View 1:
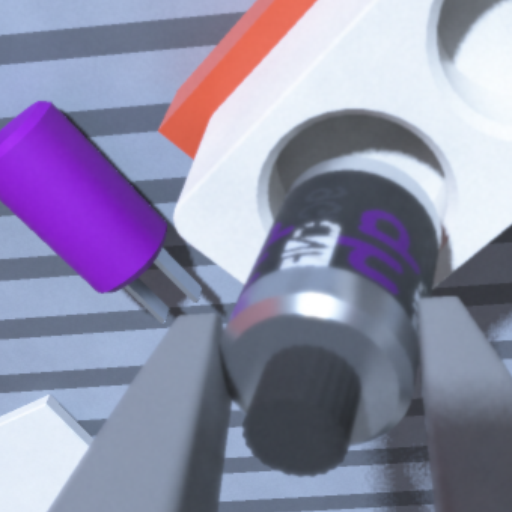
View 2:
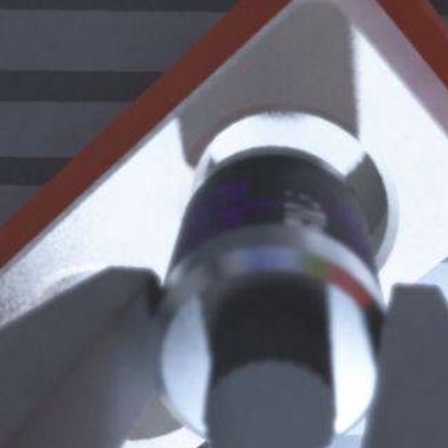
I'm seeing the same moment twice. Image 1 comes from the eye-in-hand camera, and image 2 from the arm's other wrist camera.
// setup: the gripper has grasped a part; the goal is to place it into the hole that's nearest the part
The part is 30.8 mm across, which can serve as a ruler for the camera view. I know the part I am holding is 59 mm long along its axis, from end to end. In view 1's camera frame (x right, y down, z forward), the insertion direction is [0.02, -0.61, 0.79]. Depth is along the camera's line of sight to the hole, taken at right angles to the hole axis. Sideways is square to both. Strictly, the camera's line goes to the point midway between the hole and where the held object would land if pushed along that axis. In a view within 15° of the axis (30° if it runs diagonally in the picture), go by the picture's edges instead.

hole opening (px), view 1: [357, 203]
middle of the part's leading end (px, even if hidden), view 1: [362, 224]
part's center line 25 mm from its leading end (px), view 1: [338, 300]
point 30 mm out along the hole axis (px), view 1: [350, 289]
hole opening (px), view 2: [289, 213]
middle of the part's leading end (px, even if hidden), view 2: [276, 228]
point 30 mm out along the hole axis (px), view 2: [264, 283]
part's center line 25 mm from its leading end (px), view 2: [275, 290]
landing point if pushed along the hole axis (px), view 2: [282, 212]
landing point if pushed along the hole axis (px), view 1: [363, 204]
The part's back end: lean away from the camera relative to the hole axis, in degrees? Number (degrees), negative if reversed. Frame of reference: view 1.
1
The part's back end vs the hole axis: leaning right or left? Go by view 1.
left
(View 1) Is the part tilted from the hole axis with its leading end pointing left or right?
right
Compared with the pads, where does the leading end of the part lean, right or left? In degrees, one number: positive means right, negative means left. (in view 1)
11
